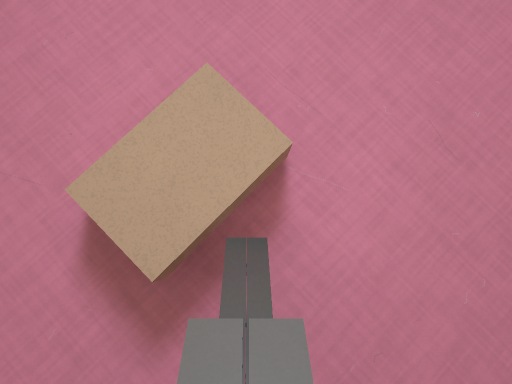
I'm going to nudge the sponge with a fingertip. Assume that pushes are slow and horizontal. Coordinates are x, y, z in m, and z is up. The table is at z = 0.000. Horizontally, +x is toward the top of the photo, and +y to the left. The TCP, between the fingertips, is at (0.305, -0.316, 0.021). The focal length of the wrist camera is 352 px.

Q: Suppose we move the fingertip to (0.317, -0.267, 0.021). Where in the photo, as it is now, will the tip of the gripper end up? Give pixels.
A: (152, 229)

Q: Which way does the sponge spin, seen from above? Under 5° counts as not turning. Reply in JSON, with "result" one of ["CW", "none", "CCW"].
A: {"result": "CW"}

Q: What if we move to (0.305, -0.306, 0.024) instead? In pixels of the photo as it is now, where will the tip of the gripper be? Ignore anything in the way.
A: (228, 252)
